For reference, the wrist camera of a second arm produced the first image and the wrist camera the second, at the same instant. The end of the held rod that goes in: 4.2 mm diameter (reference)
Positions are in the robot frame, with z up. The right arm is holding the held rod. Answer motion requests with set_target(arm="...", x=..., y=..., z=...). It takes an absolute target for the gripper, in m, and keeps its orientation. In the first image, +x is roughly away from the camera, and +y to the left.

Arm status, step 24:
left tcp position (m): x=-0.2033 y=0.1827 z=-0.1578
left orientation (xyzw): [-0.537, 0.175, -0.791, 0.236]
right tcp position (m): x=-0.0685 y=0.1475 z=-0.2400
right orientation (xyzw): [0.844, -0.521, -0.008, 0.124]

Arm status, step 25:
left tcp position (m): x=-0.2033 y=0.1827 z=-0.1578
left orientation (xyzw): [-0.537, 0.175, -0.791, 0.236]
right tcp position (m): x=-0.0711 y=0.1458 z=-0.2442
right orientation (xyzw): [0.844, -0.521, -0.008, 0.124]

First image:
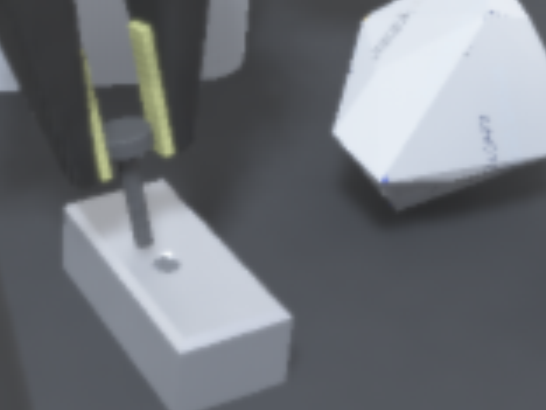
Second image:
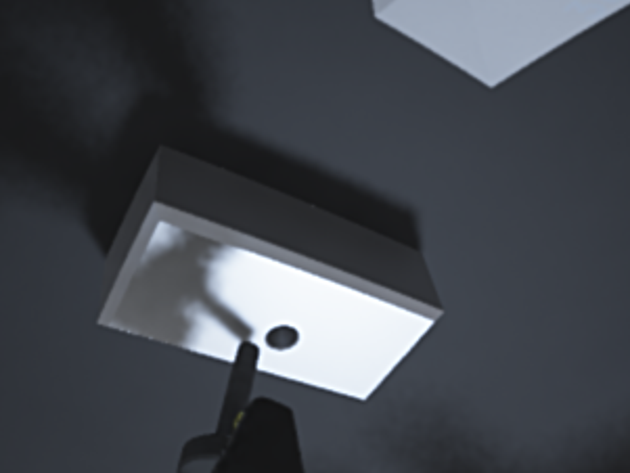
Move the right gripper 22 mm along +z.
set_target(arm="right", x=-0.0711, y=0.1458, z=-0.2222)
